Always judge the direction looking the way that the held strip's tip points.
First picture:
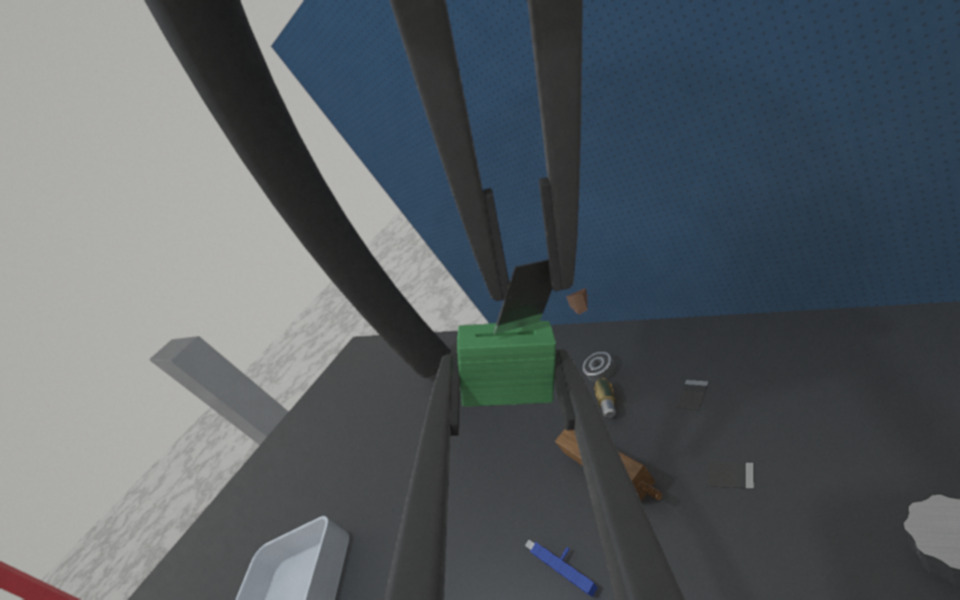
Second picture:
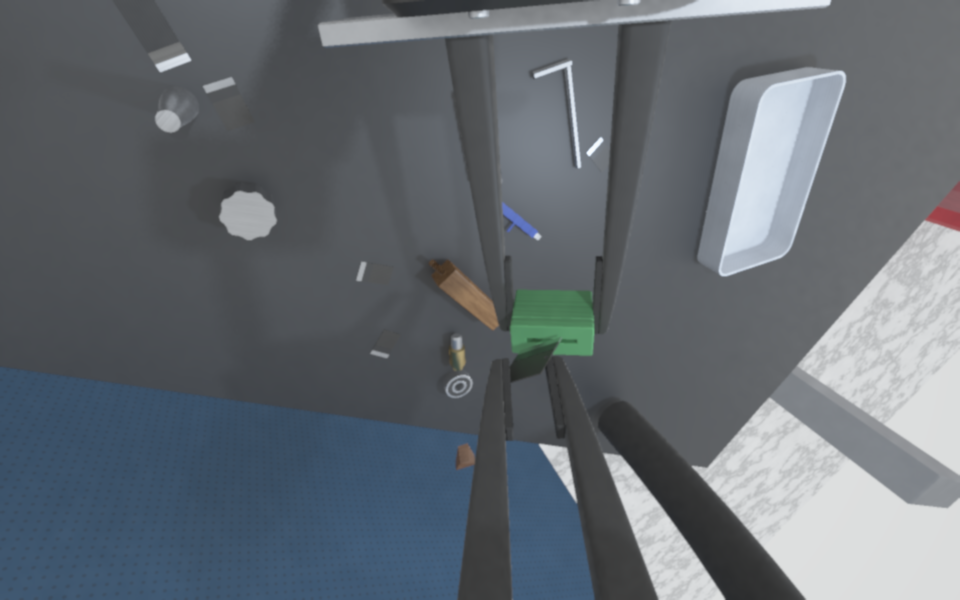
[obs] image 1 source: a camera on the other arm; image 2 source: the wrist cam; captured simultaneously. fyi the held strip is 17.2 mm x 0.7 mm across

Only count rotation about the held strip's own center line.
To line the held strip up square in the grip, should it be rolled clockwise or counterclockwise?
clockwise
